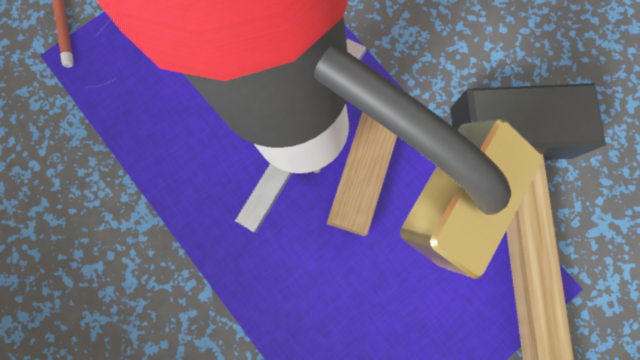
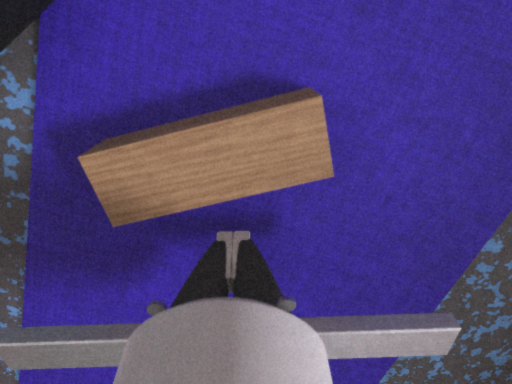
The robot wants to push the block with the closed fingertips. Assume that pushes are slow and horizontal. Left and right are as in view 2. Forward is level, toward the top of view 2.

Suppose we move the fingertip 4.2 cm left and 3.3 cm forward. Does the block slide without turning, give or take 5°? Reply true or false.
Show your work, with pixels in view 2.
The push goes from [233, 238] to [120, 166].
In view 2, it goes mostly left.
The center of mass is at [211, 156].
The push's line passes below the center of mass.
Pushing left, below the center of mass, turns it clockwise.
Answer: false

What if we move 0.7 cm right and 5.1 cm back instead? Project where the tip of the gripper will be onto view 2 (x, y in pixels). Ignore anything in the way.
[251, 326]

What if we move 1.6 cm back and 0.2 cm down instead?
[235, 266]
